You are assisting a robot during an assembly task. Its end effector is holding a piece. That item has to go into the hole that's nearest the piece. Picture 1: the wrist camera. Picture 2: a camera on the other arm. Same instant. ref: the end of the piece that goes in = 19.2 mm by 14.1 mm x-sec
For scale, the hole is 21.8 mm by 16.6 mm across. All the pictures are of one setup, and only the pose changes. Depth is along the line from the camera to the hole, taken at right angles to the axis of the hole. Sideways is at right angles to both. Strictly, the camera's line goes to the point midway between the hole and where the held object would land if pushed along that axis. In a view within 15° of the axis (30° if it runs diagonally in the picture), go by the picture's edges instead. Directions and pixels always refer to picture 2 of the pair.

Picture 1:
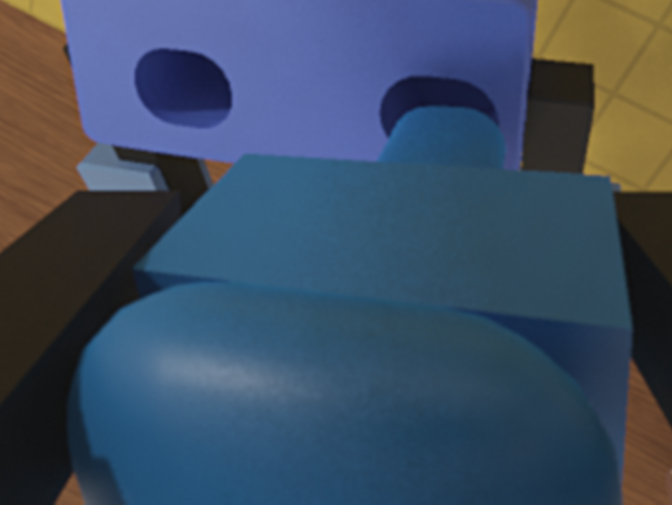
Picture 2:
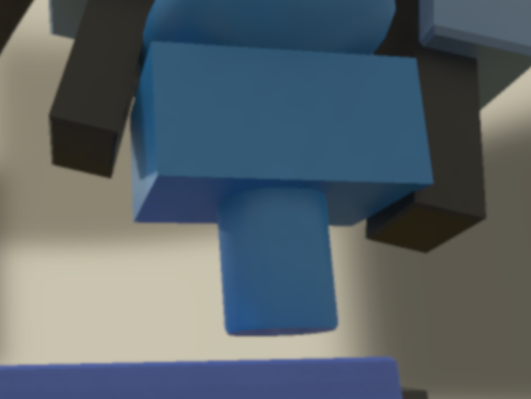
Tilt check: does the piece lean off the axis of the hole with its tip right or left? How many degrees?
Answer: 0 degrees

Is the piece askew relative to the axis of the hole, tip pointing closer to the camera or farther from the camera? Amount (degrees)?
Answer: farther, 1 degree

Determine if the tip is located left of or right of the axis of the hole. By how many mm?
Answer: right, 3.3 mm

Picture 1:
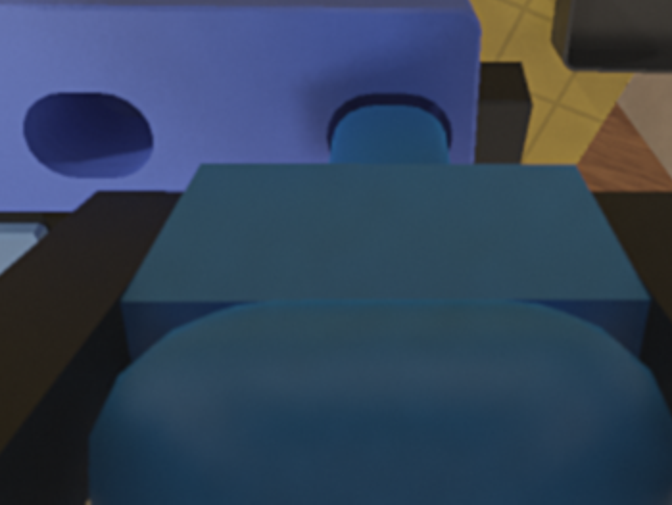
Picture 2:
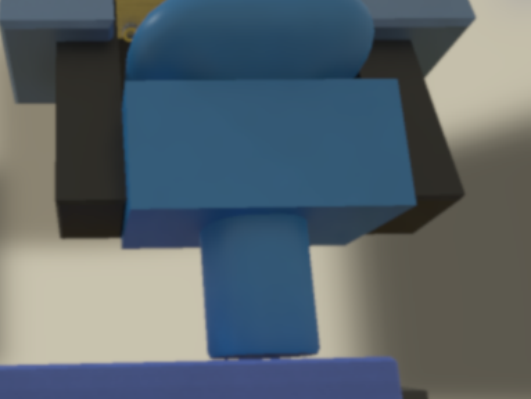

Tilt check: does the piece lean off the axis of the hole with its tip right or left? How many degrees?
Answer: 0 degrees

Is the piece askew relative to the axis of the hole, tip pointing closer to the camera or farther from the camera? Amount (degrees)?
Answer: 0 degrees

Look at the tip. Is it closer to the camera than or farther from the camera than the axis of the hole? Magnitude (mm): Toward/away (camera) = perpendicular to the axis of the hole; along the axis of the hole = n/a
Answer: 0.0 mm

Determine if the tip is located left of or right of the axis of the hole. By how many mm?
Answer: 0.0 mm

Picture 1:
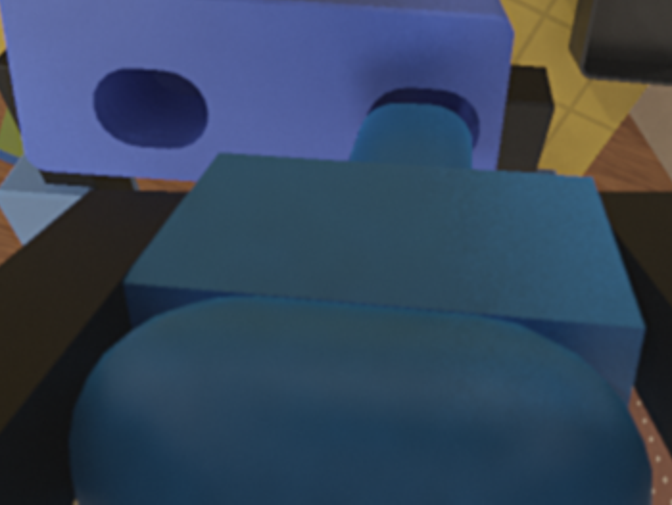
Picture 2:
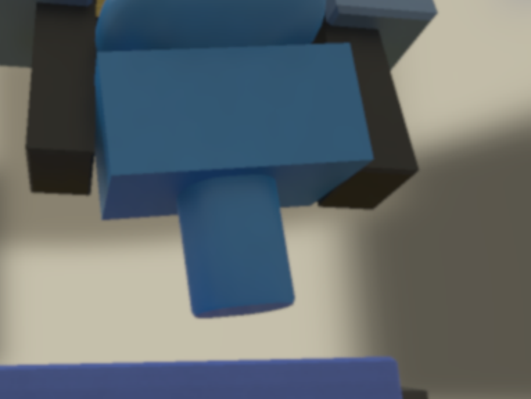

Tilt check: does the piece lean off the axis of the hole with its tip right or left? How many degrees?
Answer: right, 4 degrees

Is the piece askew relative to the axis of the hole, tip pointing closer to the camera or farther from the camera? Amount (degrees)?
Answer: farther, 3 degrees

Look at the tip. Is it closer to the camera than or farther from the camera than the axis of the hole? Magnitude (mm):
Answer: farther, 2.5 mm

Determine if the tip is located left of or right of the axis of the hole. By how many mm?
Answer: left, 2.7 mm

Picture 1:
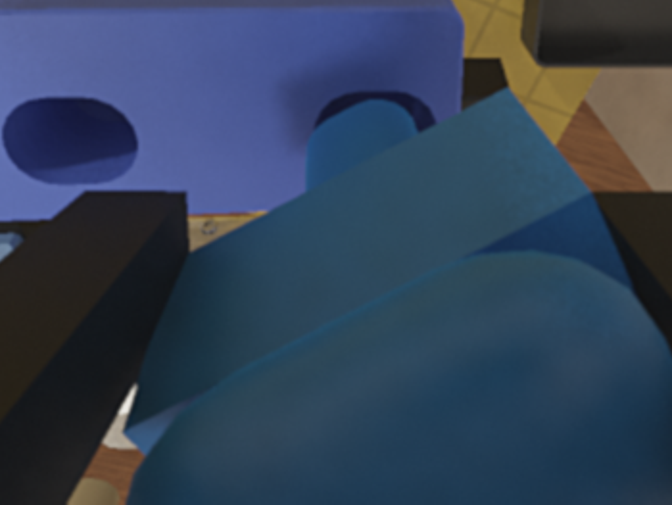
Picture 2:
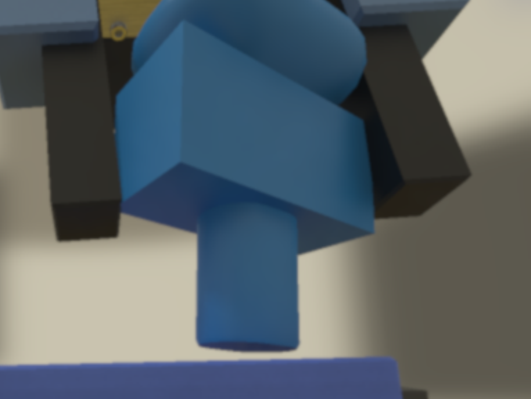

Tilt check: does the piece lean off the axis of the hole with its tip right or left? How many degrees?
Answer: left, 4 degrees

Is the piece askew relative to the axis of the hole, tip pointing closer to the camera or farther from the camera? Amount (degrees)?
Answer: closer, 2 degrees

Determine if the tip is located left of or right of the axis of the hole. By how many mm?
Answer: left, 2.5 mm
